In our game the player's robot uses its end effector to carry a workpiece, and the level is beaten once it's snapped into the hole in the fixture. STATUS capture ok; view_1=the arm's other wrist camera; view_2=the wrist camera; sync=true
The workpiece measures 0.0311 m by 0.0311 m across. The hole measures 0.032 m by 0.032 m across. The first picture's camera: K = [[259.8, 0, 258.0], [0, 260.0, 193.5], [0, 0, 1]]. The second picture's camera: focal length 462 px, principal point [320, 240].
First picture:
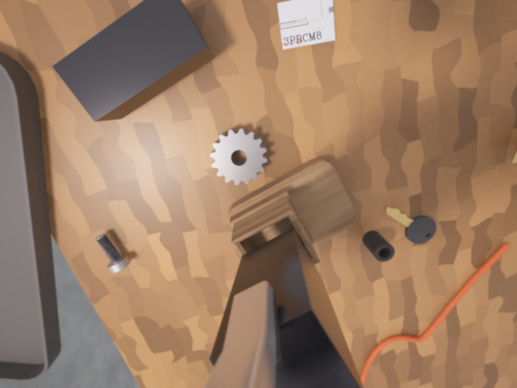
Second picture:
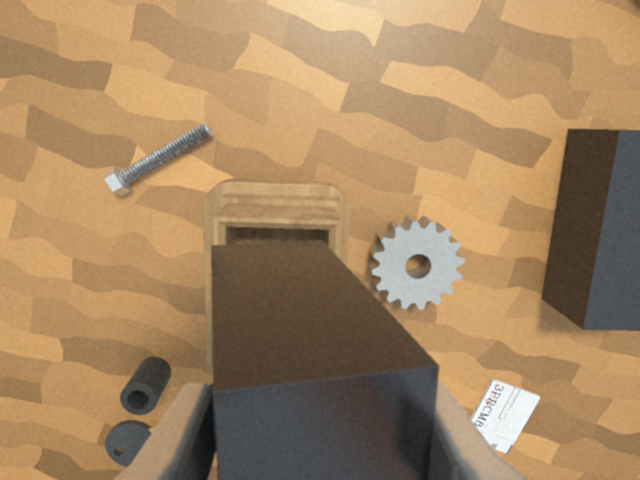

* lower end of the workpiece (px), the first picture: [281, 265]
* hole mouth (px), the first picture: [276, 252]
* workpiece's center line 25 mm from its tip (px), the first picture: [283, 289]
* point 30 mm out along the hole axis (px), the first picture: [283, 286]
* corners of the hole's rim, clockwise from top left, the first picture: [239, 243], [288, 217], [313, 260], [266, 284]
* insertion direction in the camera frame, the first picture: [-0.04, -0.32, 0.95]
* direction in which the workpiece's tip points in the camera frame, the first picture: [0.06, -0.15, 0.99]
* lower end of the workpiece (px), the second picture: [268, 294]
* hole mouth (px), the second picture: [276, 279]
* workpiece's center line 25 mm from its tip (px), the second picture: [281, 332]
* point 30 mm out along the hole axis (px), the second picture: [269, 318]
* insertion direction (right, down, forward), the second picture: [-0.03, -0.25, 0.97]
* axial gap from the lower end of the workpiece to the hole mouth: 12.1 mm
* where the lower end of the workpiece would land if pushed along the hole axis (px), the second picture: [271, 280]
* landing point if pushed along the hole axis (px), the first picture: [279, 253]
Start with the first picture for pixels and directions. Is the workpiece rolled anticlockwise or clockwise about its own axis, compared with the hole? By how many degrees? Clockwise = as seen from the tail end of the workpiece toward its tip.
1° anticlockwise
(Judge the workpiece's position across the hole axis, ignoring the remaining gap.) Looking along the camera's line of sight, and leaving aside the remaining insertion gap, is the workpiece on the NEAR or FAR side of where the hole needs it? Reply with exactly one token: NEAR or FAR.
FAR
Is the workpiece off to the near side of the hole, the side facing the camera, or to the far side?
far
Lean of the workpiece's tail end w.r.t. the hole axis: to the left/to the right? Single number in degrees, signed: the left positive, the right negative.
4
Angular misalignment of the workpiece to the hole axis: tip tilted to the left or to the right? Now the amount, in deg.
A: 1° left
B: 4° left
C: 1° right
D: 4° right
D
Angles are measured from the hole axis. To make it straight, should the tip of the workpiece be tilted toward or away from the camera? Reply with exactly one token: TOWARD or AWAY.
TOWARD
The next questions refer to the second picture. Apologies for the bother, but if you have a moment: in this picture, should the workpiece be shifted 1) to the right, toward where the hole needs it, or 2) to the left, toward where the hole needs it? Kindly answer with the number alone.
1
